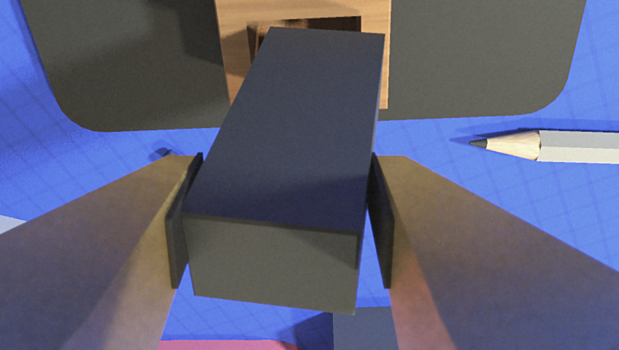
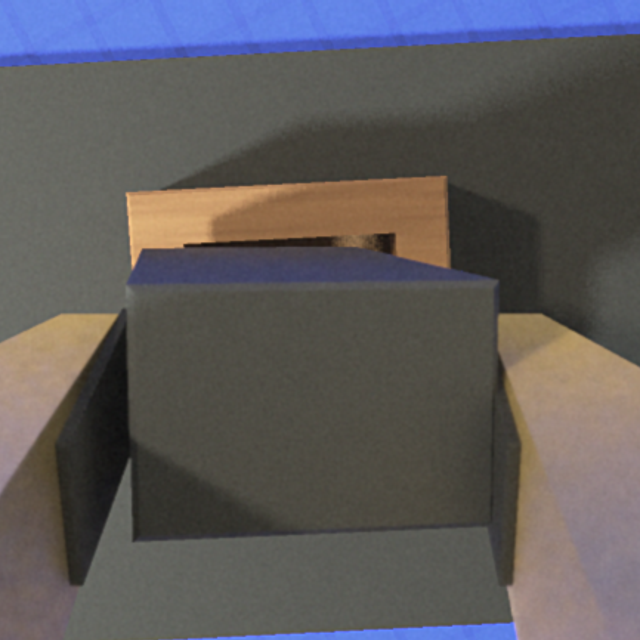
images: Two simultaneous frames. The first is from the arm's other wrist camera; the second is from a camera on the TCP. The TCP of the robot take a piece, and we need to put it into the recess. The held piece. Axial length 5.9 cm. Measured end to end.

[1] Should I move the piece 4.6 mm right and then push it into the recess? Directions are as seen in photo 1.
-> Not yet. That move goes the wrong way. Tilt the piece's tail end 9° right, pivoting on its tip. Twist it 3° counterclockwise, as seen from its tail end. Shift the piece 4.6 mm left. Then guide it straight in.
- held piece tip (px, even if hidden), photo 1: [326, 64]
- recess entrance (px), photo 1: [305, 55]
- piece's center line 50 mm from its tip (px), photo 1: [282, 222]
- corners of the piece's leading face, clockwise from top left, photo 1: [273, 27], [383, 34], [377, 100], [275, 92]
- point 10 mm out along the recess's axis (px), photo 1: [305, 77]
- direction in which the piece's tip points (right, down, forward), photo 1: [0.15, -0.61, 0.78]
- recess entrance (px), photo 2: [293, 312]
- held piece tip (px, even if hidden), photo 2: [251, 320]
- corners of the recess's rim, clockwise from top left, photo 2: [183, 243], [395, 232], [402, 379], [193, 390]
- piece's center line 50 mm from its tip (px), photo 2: [301, 388]
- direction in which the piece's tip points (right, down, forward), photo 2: [-0.15, -0.13, 0.98]
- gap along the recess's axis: 5.2 mm
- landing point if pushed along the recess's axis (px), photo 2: [254, 315]
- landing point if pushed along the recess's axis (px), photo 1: [326, 54]
